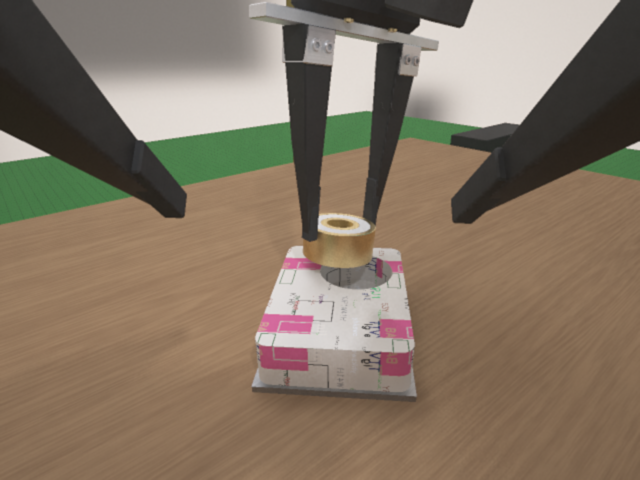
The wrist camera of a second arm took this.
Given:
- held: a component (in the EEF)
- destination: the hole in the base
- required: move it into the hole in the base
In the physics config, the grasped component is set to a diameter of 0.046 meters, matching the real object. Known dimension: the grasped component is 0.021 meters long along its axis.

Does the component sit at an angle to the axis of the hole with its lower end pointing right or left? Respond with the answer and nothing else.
Left
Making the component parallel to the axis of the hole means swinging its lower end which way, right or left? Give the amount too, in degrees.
5° right
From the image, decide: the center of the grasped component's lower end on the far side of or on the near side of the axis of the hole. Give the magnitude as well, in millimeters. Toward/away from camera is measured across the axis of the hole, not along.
7.1 mm to the far side
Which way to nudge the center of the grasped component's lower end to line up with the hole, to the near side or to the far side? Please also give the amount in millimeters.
7.1 mm to the near side
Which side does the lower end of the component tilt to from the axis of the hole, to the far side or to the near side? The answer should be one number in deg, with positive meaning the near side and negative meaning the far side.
5
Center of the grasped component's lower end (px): (337, 253)
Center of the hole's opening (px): (356, 270)
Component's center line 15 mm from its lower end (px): (339, 231)
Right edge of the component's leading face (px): (372, 256)
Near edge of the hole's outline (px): (356, 289)
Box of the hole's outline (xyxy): [320, 253, 392, 289]
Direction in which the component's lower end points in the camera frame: [-0.07, 0.94, 0.33]
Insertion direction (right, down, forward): [0.01, 0.91, 0.41]
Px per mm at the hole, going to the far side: 0.8
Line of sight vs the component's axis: 68°
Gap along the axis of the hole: 8.5 mm
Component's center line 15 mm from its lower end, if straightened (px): (337, 232)
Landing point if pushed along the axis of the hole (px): (337, 264)
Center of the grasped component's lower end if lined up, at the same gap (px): (356, 258)
